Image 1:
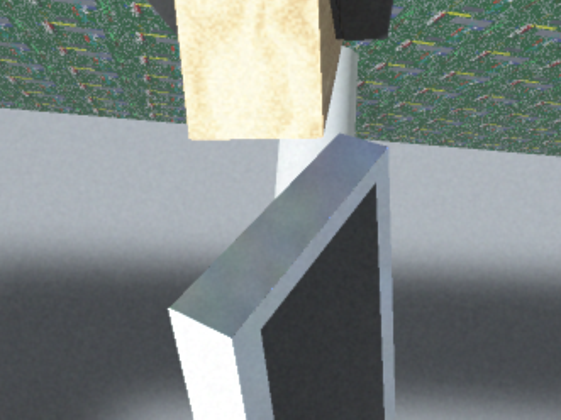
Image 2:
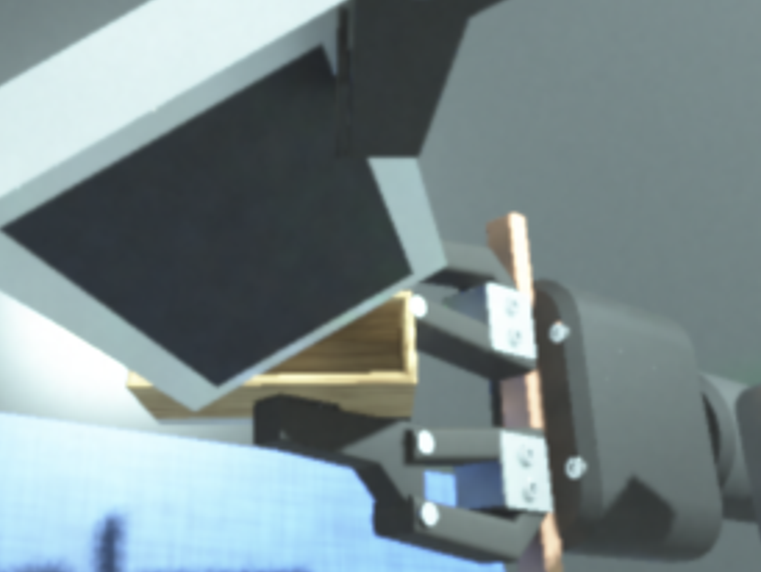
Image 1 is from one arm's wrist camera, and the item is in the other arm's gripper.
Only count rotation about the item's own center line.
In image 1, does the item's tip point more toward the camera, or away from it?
toward
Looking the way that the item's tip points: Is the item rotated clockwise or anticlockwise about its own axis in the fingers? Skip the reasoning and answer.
anticlockwise
